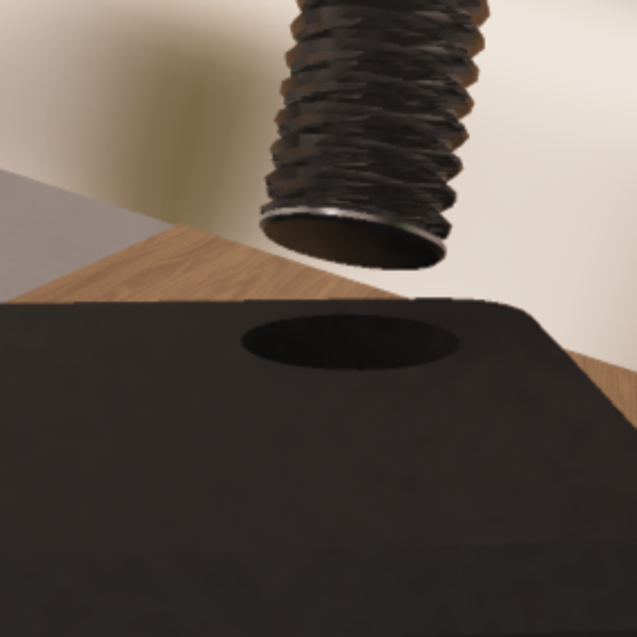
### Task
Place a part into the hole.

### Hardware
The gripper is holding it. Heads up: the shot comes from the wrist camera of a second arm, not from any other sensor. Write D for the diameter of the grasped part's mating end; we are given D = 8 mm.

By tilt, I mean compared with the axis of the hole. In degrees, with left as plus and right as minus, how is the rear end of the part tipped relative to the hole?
-9°
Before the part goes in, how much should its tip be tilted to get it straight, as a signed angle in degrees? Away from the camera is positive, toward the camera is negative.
+24°
